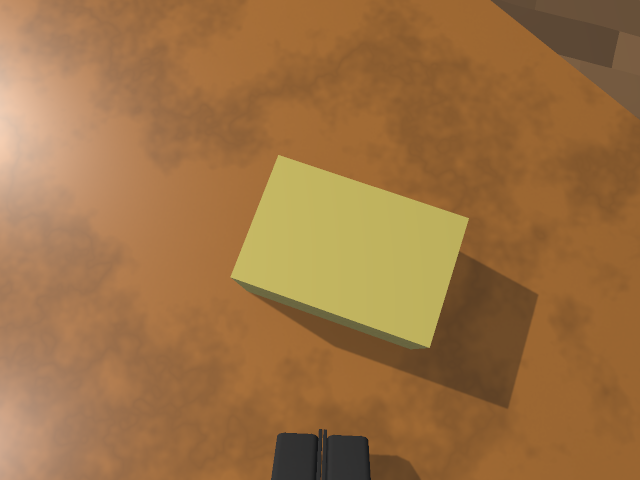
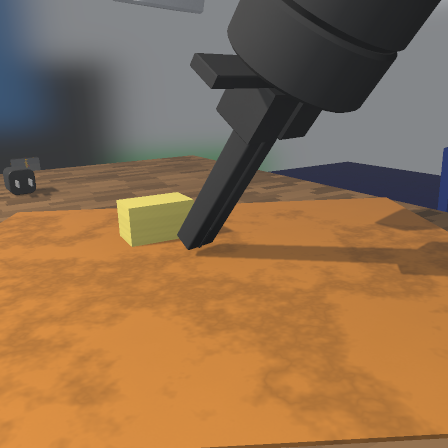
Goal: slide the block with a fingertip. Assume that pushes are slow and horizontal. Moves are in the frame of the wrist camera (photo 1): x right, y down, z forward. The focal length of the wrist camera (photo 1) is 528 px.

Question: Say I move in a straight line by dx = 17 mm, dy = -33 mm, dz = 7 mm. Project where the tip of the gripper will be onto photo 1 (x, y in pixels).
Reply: [389, 306]

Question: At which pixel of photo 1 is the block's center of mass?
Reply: [348, 258]

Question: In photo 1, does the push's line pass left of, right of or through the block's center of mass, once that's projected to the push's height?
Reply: Right of it

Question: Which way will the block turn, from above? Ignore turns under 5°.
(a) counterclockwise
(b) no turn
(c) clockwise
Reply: a

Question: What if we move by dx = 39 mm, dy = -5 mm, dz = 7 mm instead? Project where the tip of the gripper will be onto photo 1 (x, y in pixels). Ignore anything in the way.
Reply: [477, 418]

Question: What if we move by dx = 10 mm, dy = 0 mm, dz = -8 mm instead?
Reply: [366, 464]
